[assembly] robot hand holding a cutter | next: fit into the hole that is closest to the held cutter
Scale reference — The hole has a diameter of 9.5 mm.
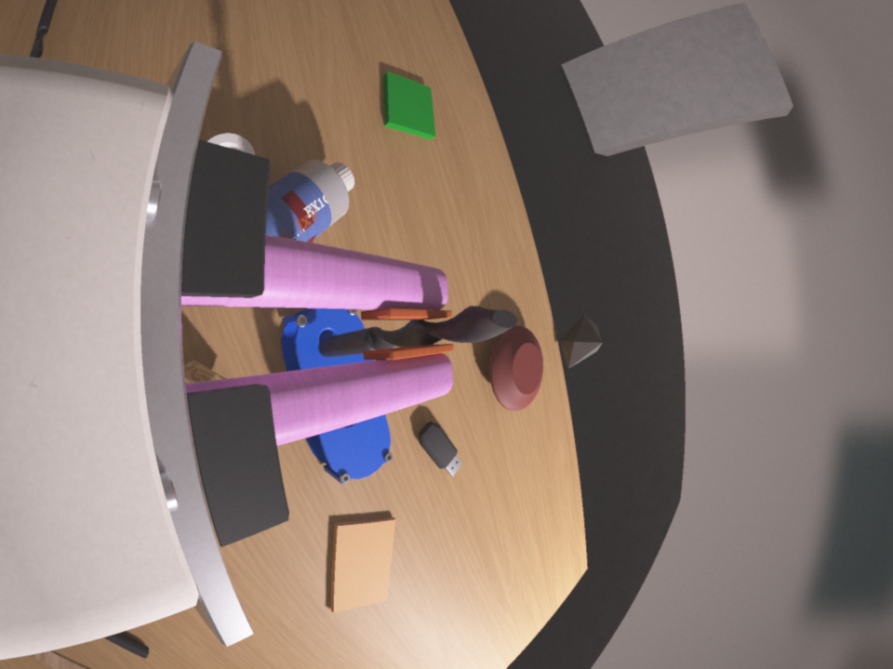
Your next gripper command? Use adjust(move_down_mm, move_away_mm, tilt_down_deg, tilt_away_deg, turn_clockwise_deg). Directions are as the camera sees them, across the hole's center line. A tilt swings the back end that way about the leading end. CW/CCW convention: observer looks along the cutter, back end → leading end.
adjust(-3.7, 3.9, 4, -1, 0)
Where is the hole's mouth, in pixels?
(328, 339)
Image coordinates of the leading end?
(326, 347)
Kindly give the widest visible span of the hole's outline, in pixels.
20
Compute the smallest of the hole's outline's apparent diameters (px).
18
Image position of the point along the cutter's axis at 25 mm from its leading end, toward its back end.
(351, 343)
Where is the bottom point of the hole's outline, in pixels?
(328, 349)
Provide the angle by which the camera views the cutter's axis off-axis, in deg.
23
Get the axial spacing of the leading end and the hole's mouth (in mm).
7.0
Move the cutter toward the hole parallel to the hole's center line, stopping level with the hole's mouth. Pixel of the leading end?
(321, 347)
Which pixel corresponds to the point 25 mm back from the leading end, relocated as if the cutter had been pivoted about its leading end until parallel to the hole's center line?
(351, 347)
